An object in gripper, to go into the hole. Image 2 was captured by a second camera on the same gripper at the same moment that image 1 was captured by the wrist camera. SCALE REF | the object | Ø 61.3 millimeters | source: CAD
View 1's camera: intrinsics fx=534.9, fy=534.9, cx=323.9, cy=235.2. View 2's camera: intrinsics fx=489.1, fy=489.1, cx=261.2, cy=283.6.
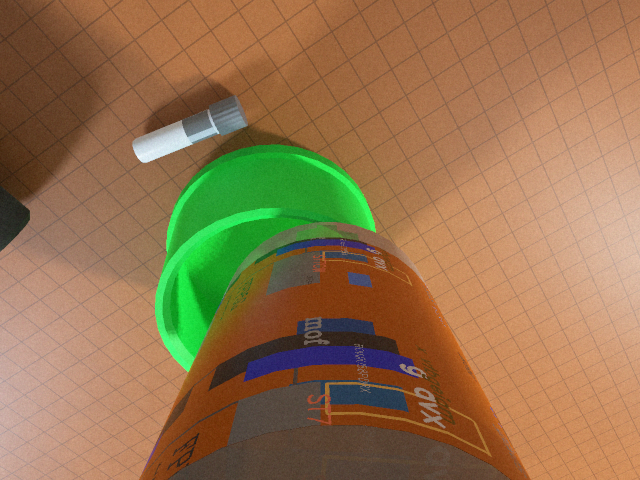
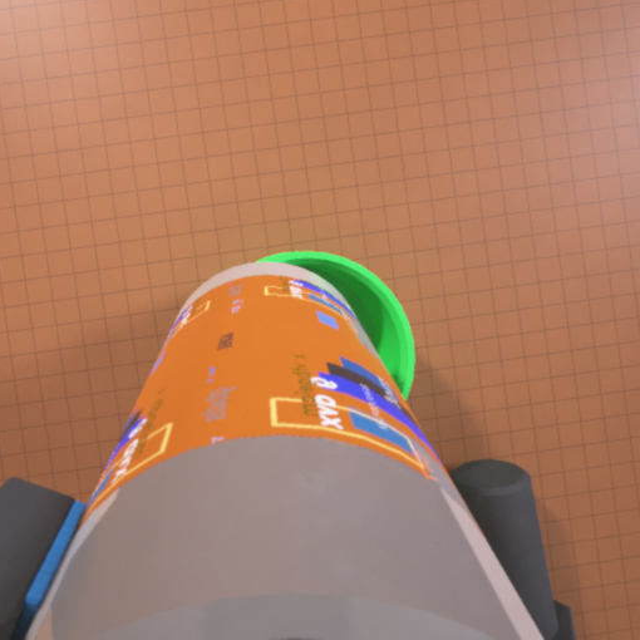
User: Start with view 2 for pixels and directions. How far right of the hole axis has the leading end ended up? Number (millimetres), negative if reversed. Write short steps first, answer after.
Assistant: Leading end at (266, 353), hole at (307, 359)
Gap along the axis ≈ 8.9 mm
Pushed straight in, it lands at (265, 349)
Its miss has a component of 42.7 px left
Scale that way ≈ 2.94 px/mm
Offset = 42.7 / 2.94 = 14.5 mm
So: -14.5
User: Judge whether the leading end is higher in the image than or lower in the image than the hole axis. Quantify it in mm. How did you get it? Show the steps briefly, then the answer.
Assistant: Leading end at (266, 353), hole at (307, 359)
Gap along the axis ≈ 8.9 mm
Pushed straight in, it lands at (265, 349)
Its miss has a component of 9.9 px up in the image
Scale that way ≈ 2.94 px/mm
Offset = 9.9 / 2.94 = 3.4 mm
So: Higher, 3.4 mm
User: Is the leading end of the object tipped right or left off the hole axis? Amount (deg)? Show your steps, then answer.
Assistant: Leading end at (266, 353)
50 mm back along its center line: (269, 443)
If it were straight, that would be at (272, 387)
The difference has a component of 2.7 px left
At about 4.52 px/mm, that's 2.7 / 4.52 = 0.6 mm
Its rear end leans asin(0.6 / 50) = 1° that way, so its leading end points right
So: Right, 1 degree
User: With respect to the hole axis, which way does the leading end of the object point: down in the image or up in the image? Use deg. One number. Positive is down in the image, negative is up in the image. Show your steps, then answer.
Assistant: Leading end at (266, 353)
50 mm back along its center line: (269, 443)
If it were straight, that would be at (272, 387)
The difference has a component of 58.8 px down in the image
At about 4.51 px/mm, that's 58.8 / 4.51 = 13.0 mm
Its rear end leans asin(13.0 / 50) = 15° that way, so its leading end points up in the image
So: -15
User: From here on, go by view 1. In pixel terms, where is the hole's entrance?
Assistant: (277, 313)
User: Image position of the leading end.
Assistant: (327, 320)
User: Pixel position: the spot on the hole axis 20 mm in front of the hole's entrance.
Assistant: (279, 357)
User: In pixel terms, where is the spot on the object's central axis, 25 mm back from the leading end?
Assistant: (328, 362)
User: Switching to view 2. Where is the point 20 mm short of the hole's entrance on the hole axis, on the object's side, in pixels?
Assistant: (315, 369)
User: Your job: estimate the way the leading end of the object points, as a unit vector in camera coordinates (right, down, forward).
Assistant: [-0.01, -0.27, 0.96]
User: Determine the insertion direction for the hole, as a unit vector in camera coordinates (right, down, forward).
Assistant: [-0.02, -0.01, 1.00]
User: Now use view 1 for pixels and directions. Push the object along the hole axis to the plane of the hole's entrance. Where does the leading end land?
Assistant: (323, 302)
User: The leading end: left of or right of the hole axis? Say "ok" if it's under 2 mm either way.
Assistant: Right
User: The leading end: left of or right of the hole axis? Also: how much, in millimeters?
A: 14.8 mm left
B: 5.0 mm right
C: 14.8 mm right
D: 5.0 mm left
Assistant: C
